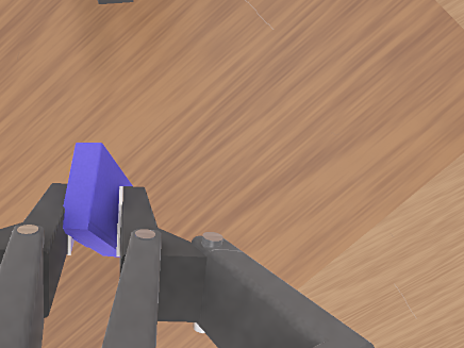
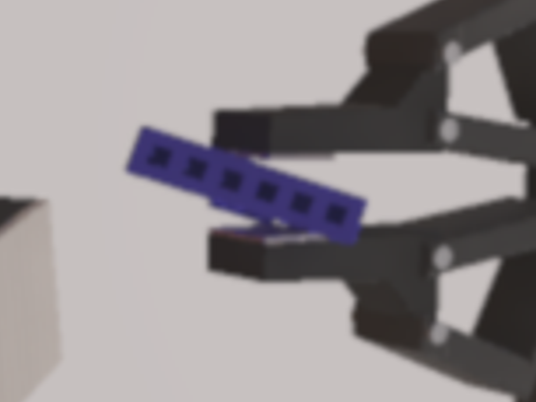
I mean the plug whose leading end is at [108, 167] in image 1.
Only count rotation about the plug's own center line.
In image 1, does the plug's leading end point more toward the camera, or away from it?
away
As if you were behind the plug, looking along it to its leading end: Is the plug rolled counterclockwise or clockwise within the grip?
counterclockwise
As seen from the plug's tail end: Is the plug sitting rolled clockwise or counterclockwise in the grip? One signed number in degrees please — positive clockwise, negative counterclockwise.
-17
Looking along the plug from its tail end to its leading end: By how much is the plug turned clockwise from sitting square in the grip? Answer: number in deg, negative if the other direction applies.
-17
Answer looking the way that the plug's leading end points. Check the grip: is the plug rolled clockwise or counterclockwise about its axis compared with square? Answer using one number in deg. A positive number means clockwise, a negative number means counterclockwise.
-17
